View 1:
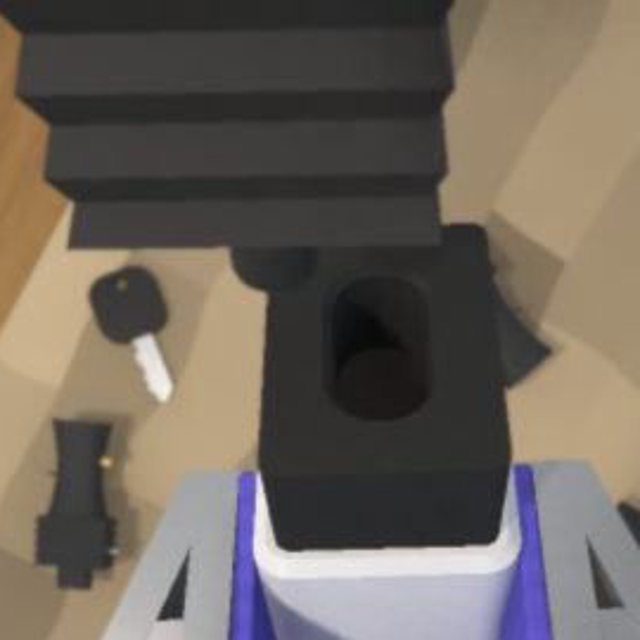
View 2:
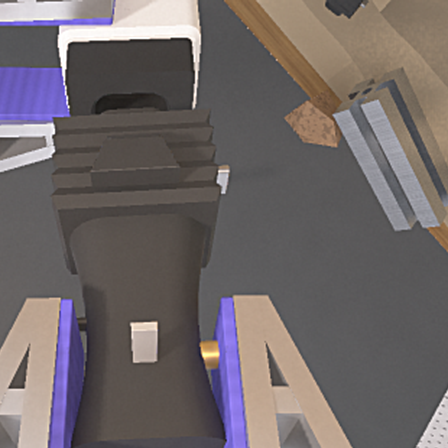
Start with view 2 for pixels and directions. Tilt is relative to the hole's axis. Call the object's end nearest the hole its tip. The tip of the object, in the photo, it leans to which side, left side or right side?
left

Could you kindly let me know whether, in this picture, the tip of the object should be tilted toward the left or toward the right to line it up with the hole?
The tip should be tilted toward the right.

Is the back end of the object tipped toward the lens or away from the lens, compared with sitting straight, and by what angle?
Away from the lens, 2°

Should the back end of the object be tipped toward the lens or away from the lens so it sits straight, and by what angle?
Toward the lens, 2°

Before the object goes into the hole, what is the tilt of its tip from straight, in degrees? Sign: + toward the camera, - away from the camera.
+2°

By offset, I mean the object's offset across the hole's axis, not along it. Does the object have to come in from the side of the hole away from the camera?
No

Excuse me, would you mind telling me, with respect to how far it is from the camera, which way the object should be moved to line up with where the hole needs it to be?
Farther from the camera

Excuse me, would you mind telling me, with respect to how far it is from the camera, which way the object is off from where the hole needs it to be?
Too near the camera
